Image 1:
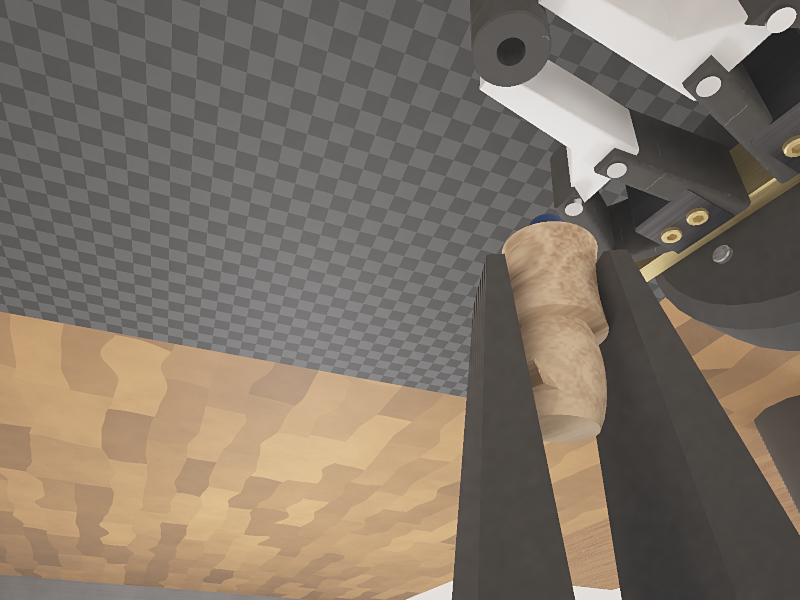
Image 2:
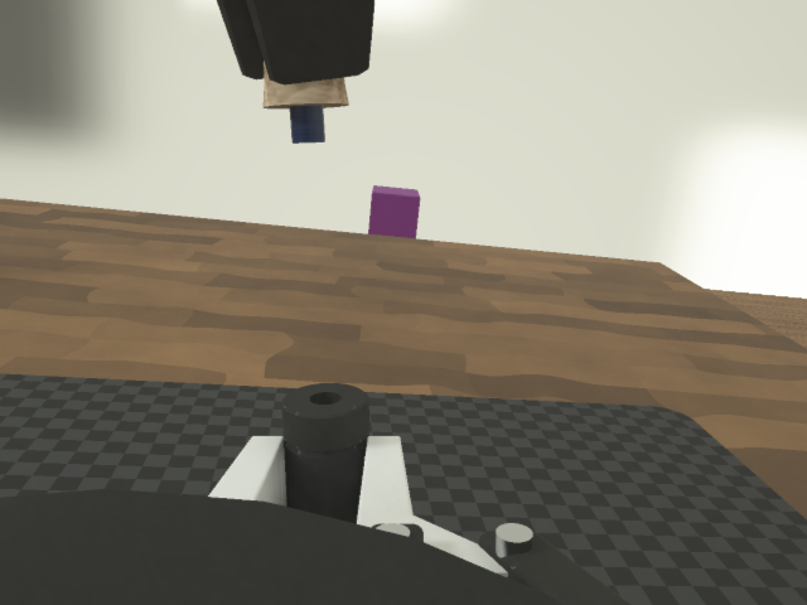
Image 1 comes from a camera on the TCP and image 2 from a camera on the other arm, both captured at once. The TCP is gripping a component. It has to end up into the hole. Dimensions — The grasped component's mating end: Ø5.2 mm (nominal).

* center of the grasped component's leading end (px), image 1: (546, 225)
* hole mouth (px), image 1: (511, 52)
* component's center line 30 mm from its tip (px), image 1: (559, 413)
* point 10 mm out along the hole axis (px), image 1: (514, 80)
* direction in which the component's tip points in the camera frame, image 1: [0.11, -0.82, 0.56]
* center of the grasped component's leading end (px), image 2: (308, 142)
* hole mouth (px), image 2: (325, 398)
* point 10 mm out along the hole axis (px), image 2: (323, 345)
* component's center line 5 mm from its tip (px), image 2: (306, 109)
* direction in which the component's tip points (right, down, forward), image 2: [0.04, 0.97, 0.22]
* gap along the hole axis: 44.7 mm
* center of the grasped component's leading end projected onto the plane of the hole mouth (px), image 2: (318, 406)
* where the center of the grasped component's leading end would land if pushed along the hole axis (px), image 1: (524, 63)
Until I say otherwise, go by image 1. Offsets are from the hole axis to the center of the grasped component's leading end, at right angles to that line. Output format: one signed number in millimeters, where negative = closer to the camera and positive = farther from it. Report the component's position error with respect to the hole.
3.1
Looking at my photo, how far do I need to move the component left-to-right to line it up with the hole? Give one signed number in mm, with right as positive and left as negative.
-2.3 mm
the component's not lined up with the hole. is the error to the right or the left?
to the right
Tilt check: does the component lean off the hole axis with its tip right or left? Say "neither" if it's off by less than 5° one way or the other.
neither
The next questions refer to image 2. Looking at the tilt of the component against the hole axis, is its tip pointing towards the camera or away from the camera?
towards
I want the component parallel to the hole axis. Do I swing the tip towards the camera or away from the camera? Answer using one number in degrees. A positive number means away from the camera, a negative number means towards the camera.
2
